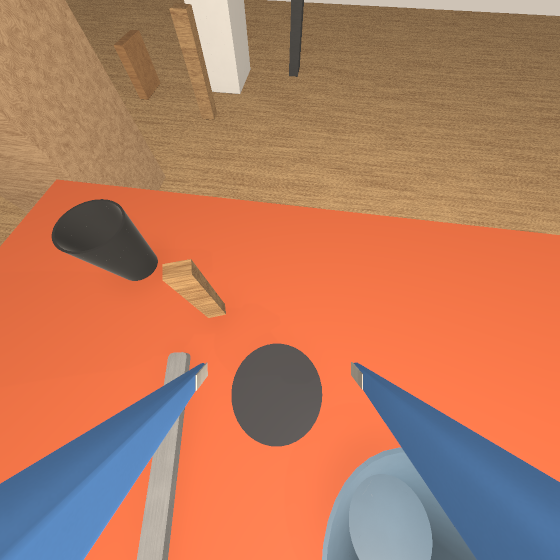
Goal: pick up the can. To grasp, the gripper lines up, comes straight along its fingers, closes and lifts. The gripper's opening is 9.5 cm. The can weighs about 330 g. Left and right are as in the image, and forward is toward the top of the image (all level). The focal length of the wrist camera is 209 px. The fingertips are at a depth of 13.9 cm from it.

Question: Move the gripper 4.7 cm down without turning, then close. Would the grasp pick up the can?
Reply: Yes.

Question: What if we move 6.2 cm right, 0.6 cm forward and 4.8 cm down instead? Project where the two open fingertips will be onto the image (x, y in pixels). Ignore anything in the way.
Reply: [295, 363] and [402, 362]

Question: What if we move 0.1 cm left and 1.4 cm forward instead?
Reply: [208, 347] and [346, 346]

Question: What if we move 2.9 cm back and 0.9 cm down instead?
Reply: [205, 417] and [353, 417]

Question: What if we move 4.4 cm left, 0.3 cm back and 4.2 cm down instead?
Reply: [169, 374] and [283, 374]
